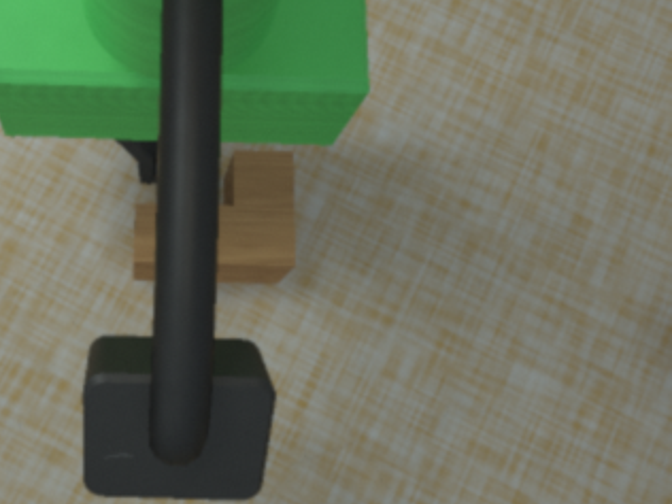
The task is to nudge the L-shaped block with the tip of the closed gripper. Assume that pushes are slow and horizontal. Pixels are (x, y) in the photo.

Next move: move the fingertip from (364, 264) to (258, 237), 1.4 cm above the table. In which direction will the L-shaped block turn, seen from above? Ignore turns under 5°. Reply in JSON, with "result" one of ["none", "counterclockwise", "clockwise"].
{"result": "none"}
